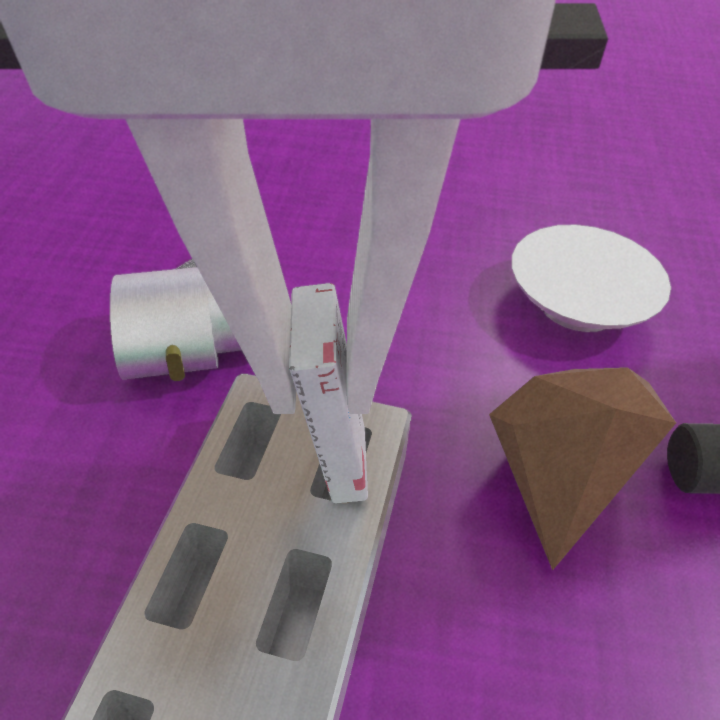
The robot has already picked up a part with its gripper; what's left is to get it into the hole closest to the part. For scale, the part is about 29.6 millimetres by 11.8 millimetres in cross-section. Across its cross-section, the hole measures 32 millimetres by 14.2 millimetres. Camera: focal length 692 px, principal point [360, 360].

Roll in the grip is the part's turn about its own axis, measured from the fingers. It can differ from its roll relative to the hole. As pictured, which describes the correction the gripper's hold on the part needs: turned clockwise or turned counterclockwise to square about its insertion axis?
It needs to be turned clockwise.

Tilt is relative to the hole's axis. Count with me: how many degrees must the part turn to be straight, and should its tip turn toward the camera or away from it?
3 degrees, toward the camera.

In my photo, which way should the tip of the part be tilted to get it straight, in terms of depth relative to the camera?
Toward the camera

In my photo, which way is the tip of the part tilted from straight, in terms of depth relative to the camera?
Away from the camera

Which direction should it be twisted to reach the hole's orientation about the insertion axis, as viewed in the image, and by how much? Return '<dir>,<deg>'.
clockwise,16

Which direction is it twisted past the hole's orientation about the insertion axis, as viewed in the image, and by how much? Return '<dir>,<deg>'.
counterclockwise,16

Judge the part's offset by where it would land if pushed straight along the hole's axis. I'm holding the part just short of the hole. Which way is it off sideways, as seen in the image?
Right.

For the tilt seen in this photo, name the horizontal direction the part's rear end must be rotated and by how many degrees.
Right, 9°

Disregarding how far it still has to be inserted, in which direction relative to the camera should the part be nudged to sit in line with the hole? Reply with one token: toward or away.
away
